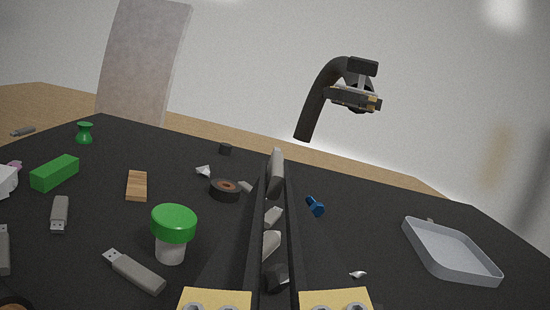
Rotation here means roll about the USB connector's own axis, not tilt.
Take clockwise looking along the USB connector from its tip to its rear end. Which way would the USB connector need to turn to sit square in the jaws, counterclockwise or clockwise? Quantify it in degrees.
17° clockwise

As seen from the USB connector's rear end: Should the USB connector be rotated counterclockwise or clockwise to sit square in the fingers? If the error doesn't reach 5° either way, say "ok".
counterclockwise
